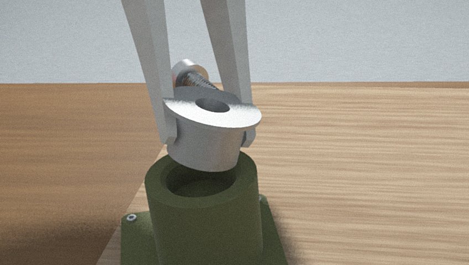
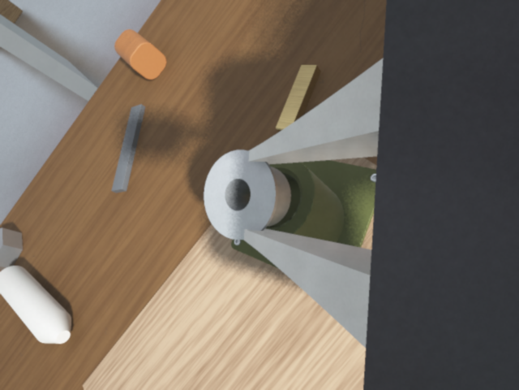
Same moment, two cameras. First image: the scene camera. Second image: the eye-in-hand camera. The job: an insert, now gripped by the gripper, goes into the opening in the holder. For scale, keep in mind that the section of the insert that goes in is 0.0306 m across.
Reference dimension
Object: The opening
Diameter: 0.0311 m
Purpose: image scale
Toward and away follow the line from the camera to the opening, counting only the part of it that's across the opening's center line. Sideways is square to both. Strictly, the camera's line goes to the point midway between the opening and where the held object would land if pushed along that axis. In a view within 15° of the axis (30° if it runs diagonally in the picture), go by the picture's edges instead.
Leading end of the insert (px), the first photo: (202, 154)
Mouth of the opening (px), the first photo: (200, 173)
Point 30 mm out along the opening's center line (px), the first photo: (192, 112)
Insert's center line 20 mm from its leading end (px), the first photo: (211, 111)
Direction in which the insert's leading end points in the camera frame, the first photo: [-0.21, 0.90, 0.39]
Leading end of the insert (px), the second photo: (264, 196)
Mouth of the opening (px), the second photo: (272, 198)
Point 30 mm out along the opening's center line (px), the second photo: (240, 176)
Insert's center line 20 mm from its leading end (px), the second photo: (241, 194)
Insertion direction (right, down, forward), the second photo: [0.52, 0.34, 0.78]
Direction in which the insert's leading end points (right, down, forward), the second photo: [0.56, 0.04, 0.83]
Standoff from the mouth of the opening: 9 mm
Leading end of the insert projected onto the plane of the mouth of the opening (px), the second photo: (273, 201)
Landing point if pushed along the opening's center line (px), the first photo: (204, 170)

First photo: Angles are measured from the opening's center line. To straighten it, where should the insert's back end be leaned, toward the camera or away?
It should be leaned toward the camera.

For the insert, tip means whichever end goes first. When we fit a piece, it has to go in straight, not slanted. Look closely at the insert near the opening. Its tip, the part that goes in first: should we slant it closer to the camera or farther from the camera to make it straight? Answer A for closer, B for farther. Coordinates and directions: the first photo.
B

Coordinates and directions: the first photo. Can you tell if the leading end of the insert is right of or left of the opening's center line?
Right

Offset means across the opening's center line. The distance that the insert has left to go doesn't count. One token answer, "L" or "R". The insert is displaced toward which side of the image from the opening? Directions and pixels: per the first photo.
R

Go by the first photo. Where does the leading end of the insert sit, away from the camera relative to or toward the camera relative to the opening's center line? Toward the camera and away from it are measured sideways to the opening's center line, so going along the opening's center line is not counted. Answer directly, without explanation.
Away

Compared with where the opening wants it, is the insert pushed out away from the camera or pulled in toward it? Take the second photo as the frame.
Pulled in

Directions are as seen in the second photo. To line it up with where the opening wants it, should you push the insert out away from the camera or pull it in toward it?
Push out
